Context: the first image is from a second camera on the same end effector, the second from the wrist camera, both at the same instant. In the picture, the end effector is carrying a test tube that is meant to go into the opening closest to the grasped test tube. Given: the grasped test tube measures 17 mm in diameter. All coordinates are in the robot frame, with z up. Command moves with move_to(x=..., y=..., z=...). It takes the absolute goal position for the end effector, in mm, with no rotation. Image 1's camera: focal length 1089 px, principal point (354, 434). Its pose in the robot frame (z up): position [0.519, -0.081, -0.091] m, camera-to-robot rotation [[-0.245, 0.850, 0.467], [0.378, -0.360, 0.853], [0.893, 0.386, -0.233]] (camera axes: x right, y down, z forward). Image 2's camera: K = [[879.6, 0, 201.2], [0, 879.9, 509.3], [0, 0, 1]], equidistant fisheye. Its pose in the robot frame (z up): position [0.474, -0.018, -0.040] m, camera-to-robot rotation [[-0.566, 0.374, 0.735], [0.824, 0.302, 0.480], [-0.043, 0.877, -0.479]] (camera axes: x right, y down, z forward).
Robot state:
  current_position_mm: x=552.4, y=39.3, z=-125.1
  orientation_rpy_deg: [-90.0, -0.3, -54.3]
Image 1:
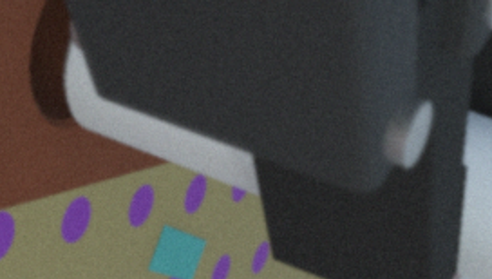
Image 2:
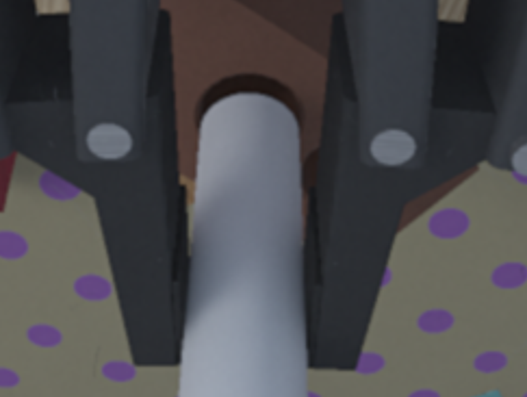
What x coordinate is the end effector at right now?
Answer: 552.4
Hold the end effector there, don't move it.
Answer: move_to(x=552.4, y=39.3, z=-125.1)
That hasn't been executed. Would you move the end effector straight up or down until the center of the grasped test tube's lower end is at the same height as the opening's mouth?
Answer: move_to(x=552.4, y=39.3, z=-128.1)
